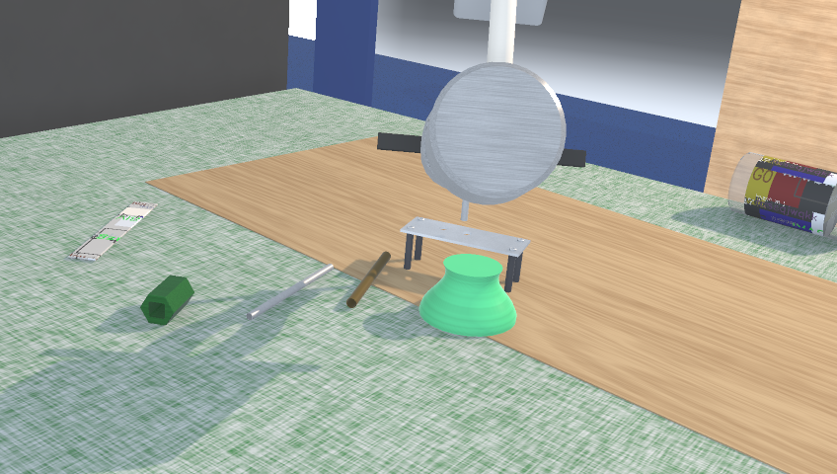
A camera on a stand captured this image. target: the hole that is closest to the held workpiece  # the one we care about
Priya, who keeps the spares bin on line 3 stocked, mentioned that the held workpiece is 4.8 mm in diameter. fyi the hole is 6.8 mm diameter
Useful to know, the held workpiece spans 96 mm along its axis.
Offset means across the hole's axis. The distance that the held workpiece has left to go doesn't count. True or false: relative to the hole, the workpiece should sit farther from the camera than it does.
True
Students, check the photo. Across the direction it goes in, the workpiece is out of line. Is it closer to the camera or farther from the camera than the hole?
Closer
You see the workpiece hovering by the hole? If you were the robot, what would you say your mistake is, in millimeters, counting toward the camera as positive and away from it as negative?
+3.9 mm
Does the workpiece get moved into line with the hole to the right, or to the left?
right
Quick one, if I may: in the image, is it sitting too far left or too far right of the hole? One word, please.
left
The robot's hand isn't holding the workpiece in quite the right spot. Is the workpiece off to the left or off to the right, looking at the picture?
It's off to the left.
